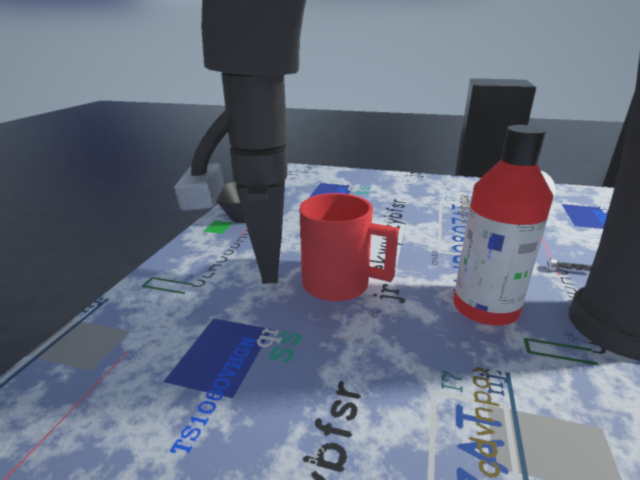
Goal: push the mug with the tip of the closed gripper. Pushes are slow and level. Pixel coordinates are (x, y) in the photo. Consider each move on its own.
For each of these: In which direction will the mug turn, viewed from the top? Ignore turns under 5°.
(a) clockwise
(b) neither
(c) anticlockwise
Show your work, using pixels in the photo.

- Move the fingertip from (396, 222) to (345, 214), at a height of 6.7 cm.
Center of mass: (340, 251)
Looking along the push, its line passes 3.2 cm right of the center of mass.
Pushing on the right turns it counterclockwise.
Answer: c

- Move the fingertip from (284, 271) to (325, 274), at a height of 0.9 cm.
Center of mass: (340, 251)
Looking along the push, its line passes 0.1 cm right of the center of mass.
That leaves almost no lever to turn it.
Answer: b

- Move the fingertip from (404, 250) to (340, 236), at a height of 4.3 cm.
Center of mass: (340, 251)
Looking along the push, its line passes 2.4 cm right of the center of mass.
Pushing on the right turns it counterclockwise.
Answer: c

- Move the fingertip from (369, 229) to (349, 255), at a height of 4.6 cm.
Center of mass: (340, 251)
Looking along the push, its line passes 1.5 cm left of the center of mass.
Pushing on the left turns it clockwise.
Answer: a

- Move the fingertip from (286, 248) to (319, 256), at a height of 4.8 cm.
Center of mass: (340, 251)
Looking along the push, its line passes 3.2 cm right of the center of mass.
Pushing on the right turns it counterclockwise.
Answer: c

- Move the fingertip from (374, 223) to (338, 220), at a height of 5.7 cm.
Center of mass: (340, 251)
Looking along the push, its line passes 3.8 cm right of the center of mass.
Pushing on the right turns it counterclockwise.
Answer: c
